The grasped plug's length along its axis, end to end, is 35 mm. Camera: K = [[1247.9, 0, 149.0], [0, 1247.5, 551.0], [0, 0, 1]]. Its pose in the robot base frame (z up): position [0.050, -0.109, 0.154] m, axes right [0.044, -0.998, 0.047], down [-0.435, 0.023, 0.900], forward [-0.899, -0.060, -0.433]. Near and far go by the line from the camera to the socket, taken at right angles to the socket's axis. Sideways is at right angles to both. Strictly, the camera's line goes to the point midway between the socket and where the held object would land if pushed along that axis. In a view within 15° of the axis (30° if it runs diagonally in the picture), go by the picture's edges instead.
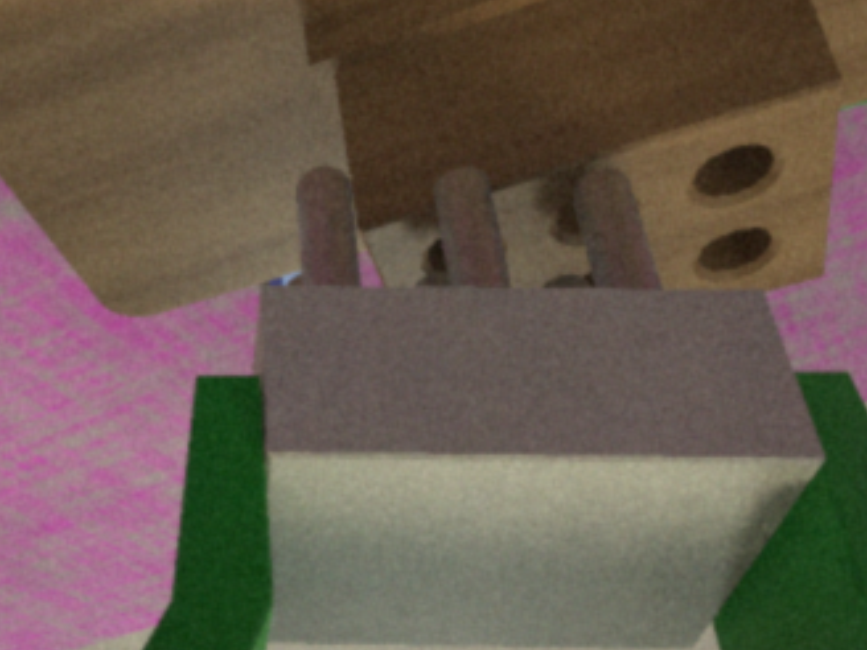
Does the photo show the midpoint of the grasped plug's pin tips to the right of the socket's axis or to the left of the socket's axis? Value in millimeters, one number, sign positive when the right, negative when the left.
-13
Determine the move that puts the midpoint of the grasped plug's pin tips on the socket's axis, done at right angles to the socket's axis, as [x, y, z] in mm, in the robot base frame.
[-4.9, -16.5, 0.0]
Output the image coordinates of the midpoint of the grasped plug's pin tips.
(448, 242)
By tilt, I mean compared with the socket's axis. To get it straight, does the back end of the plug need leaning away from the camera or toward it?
Away from the camera
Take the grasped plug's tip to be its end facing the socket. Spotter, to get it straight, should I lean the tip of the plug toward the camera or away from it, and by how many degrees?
Toward the camera, 10°
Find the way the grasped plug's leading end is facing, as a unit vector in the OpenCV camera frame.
[0.02, -0.82, 0.57]
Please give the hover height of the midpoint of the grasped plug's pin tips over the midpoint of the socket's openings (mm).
2 mm
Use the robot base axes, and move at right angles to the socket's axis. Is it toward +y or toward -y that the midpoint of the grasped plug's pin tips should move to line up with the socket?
-y
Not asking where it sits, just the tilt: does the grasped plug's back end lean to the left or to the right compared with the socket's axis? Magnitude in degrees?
0 degrees
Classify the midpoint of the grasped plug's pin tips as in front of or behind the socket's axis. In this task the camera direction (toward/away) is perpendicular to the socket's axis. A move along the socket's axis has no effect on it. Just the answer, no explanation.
In front
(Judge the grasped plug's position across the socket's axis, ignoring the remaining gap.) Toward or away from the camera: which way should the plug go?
Away from the camera
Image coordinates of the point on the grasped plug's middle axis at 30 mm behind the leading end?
(494, 508)
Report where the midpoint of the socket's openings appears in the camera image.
(601, 255)
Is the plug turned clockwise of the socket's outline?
Yes.
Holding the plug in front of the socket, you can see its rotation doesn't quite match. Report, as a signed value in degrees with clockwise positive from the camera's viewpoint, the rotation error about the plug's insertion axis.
+23 degrees
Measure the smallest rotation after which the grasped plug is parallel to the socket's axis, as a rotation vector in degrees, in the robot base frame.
[4, -9, 0]
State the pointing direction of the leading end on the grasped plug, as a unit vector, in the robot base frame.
[-0.15, -0.07, -0.99]
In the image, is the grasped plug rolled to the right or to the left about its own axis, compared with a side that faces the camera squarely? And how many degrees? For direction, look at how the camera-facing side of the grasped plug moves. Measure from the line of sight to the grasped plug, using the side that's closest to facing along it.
Right, 18 degrees
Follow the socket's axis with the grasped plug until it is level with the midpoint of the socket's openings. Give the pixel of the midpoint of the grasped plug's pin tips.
(444, 223)
